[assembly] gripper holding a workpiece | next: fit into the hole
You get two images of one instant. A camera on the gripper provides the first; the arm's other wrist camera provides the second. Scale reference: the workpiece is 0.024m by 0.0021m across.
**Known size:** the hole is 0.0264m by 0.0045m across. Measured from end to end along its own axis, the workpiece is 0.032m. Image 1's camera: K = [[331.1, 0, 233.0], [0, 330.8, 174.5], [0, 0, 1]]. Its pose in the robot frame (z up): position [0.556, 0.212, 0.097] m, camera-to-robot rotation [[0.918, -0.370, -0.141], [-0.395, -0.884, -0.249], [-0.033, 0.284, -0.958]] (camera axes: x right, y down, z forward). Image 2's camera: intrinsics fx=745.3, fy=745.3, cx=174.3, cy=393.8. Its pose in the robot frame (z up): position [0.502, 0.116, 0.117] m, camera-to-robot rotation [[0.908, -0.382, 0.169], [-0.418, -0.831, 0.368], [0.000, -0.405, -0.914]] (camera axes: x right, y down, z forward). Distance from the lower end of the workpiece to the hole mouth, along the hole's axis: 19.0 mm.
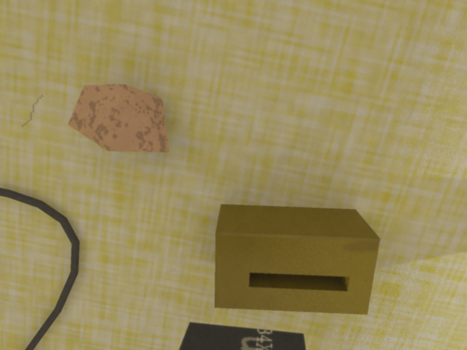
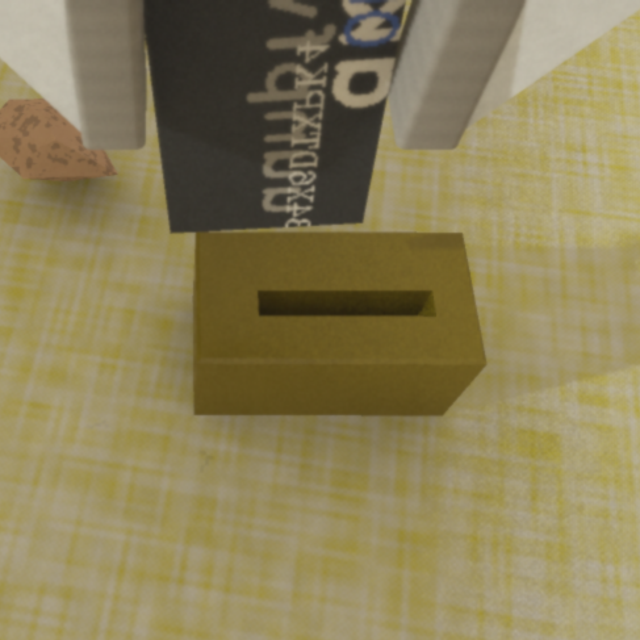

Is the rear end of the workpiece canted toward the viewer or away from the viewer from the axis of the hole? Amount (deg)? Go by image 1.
7° toward
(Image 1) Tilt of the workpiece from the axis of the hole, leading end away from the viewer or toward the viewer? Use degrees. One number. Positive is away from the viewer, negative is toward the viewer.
7
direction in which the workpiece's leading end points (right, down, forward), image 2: [0.08, 0.50, 0.86]
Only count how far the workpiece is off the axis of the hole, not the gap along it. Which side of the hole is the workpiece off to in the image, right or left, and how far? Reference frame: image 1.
Left, 14.0 mm
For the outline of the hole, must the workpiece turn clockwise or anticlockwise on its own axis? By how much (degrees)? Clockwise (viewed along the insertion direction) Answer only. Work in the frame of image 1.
0°
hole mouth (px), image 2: (346, 303)
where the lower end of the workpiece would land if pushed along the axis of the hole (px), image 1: (245, 278)
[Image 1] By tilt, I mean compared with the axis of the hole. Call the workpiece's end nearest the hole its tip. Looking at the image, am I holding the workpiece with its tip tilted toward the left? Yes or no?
No
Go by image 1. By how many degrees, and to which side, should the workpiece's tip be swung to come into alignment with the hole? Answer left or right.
4 degrees, left
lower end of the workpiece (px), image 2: (265, 223)
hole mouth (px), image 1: (298, 281)
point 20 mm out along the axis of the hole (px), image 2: (380, 220)
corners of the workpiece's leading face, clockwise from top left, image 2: (170, 222), (360, 211), (362, 224), (170, 234)
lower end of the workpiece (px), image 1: (245, 331)
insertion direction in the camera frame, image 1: [0.03, -0.28, 0.96]
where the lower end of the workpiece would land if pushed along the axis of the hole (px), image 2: (251, 301)
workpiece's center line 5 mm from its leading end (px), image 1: (243, 347)
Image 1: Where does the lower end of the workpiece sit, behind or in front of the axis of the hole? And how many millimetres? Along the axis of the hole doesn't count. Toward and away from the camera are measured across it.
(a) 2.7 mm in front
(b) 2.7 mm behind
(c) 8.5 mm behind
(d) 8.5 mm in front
a
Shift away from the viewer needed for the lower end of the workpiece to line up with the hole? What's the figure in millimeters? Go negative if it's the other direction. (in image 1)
2.7
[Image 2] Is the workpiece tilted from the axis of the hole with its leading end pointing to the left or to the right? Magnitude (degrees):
6° right
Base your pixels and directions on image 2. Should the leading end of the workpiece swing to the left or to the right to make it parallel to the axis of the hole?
left
